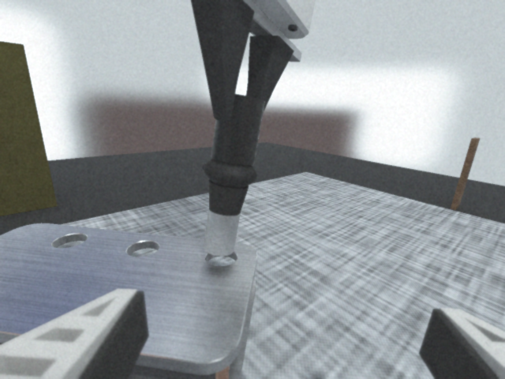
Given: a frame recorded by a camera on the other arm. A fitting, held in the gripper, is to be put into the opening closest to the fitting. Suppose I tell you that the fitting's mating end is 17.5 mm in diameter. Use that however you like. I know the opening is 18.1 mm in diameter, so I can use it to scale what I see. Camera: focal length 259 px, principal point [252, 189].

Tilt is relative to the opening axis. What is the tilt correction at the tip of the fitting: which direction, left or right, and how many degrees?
Right, 8°
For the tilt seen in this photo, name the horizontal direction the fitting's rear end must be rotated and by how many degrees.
Left, 8°
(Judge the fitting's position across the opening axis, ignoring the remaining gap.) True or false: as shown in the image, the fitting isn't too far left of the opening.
False
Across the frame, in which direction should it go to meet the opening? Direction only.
right
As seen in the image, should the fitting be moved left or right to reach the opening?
Right
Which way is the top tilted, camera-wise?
Away from the camera.
